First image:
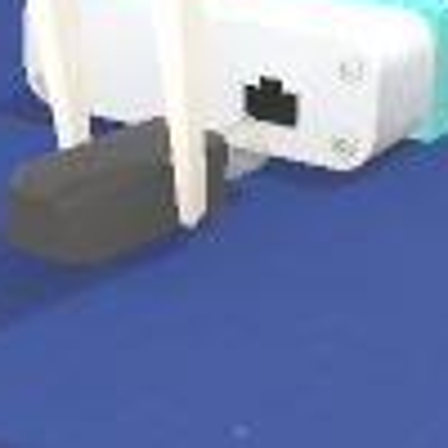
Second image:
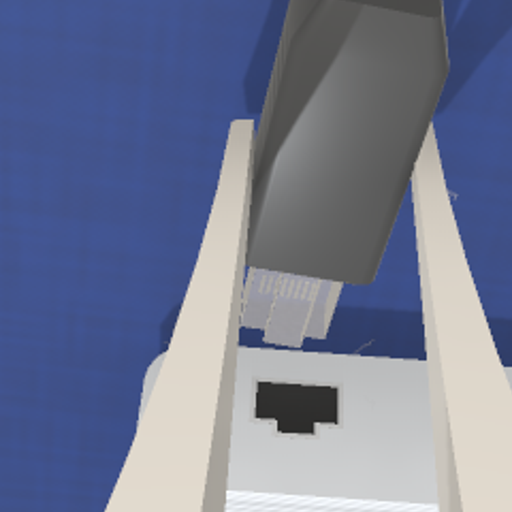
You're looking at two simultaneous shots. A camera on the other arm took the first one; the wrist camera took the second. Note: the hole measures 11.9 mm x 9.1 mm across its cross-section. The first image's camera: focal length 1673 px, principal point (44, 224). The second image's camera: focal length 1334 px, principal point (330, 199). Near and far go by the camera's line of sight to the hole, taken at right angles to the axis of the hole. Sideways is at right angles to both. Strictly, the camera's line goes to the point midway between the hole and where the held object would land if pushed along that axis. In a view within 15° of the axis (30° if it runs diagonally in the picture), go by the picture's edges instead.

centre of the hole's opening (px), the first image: (270, 106)
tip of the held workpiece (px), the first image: (241, 140)
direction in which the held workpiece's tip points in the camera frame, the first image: [0.70, -0.28, 0.66]
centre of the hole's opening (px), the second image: (297, 402)
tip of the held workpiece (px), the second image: (283, 316)
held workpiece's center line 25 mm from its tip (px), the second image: (322, 183)
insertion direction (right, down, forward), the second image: [-0.10, 0.74, 0.66]
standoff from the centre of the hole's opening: 16 mm
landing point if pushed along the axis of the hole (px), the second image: (274, 392)
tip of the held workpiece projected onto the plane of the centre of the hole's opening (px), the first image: (284, 117)
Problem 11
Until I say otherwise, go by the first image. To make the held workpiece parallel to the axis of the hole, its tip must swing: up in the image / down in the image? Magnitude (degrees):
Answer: 5° up
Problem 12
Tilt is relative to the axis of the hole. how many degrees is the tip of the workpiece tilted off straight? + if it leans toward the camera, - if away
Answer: +6°
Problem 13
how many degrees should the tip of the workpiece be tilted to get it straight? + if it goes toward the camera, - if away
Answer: -6°
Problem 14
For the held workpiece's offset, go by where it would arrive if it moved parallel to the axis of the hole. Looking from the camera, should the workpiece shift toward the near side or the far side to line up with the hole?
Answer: Far side
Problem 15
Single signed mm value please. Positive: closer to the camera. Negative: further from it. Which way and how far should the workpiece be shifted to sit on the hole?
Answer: -2
